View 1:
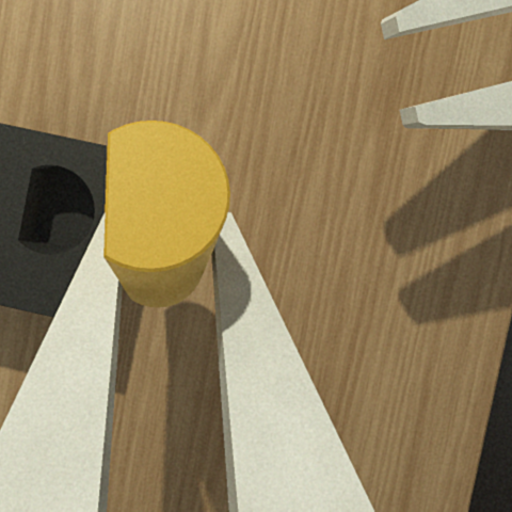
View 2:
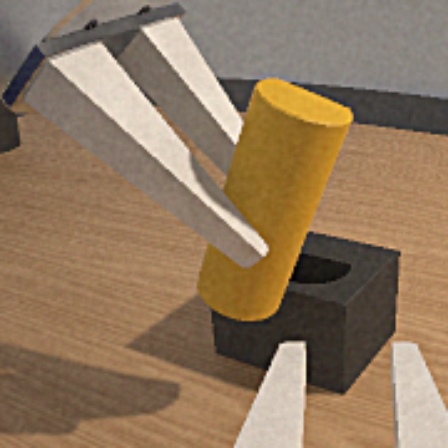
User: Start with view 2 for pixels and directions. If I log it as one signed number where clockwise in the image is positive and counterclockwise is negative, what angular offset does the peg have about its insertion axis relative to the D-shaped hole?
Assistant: -12°
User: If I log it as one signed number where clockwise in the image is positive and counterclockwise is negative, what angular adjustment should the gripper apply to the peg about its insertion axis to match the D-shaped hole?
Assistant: 12°
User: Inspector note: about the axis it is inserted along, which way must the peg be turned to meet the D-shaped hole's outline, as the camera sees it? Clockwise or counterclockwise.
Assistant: clockwise
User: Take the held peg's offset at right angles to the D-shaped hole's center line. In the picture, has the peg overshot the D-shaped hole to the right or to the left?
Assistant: It has overshot to the left.
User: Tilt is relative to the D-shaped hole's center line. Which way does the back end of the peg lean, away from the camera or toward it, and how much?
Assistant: Toward the camera, 10 degrees.
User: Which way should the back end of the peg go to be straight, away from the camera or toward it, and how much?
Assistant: Away from the camera, 10 degrees.
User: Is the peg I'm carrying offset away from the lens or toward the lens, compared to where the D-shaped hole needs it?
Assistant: It's offset toward the lens.
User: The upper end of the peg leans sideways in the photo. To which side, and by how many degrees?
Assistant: Right, 18°
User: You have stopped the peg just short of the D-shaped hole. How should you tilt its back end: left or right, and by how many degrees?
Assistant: Left, 18°
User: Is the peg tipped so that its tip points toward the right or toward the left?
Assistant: Its tip points toward the left.
